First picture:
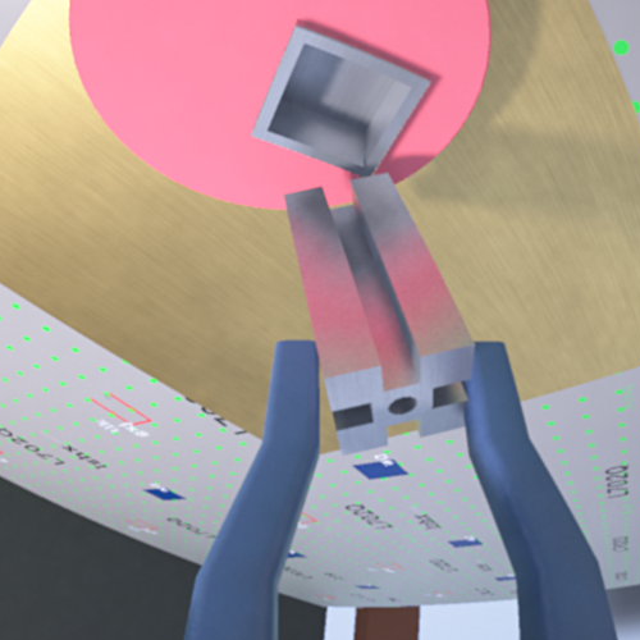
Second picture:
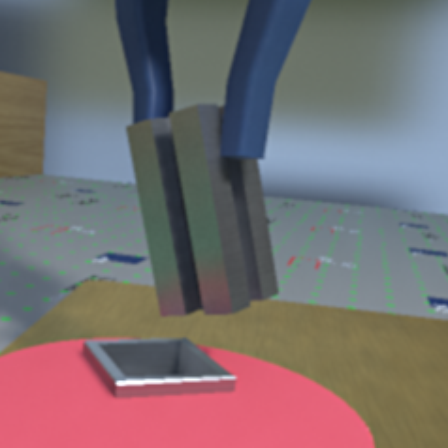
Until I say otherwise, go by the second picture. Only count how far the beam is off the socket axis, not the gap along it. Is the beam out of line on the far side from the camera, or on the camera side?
On the far side from the camera, 26.0 mm.

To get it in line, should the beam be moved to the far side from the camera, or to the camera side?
To the camera side, 26.0 mm.

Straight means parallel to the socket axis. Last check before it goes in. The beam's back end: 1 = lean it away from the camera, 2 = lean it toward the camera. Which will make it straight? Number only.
2

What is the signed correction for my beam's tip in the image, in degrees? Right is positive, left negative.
-16°

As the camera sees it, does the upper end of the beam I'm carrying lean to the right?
No

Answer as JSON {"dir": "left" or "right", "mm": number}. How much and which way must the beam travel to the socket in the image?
{"dir": "left", "mm": 19.5}
